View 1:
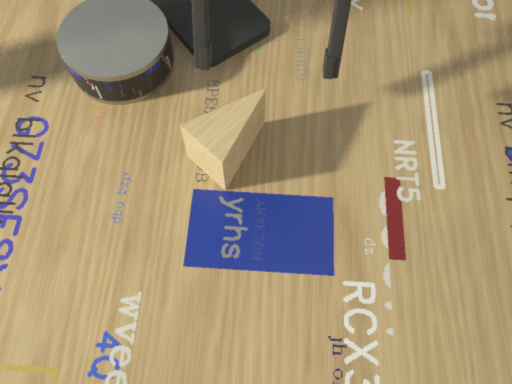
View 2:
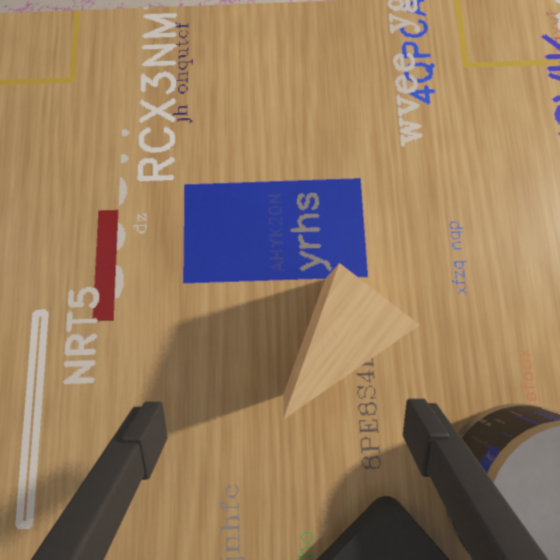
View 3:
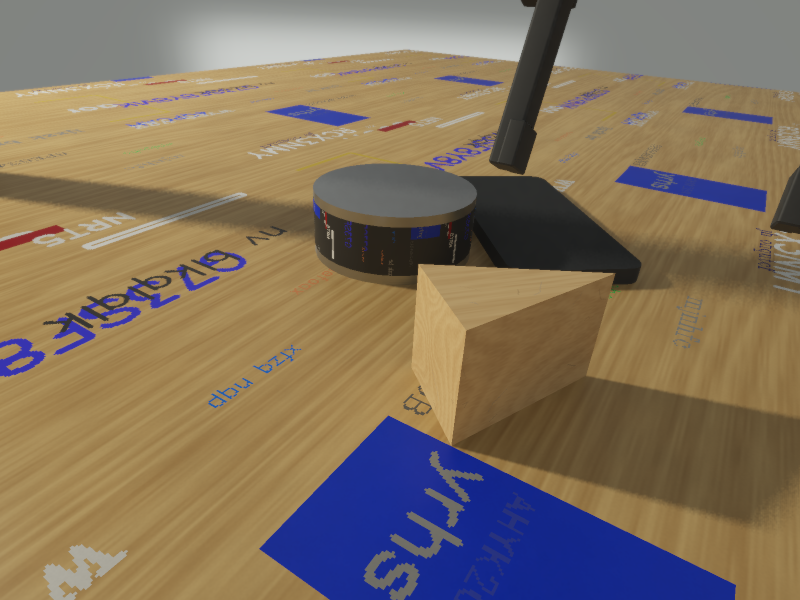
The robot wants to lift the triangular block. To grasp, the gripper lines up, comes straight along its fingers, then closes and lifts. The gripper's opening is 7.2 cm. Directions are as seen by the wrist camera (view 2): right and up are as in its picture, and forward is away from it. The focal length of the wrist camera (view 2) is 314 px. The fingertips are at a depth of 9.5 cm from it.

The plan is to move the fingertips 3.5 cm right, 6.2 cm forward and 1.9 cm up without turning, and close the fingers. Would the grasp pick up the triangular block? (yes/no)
yes

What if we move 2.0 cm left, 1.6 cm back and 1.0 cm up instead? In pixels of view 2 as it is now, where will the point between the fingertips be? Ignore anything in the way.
[204, 407]

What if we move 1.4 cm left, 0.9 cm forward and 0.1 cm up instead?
[241, 403]
